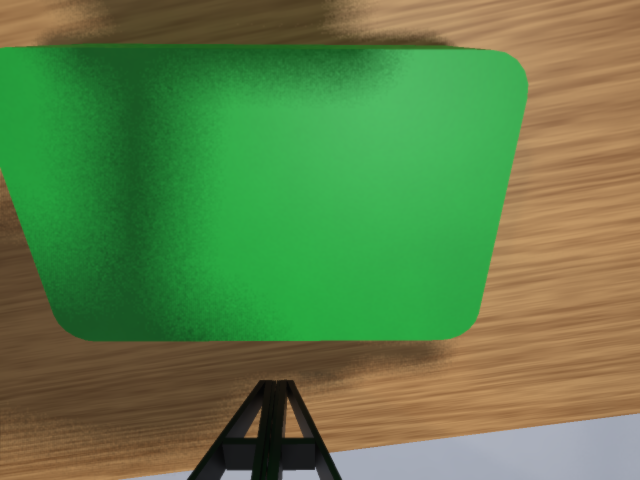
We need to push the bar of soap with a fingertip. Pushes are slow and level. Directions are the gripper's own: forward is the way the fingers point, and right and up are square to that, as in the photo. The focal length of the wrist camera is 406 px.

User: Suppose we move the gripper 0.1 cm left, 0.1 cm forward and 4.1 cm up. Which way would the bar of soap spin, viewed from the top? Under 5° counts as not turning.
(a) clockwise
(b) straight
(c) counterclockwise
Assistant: b
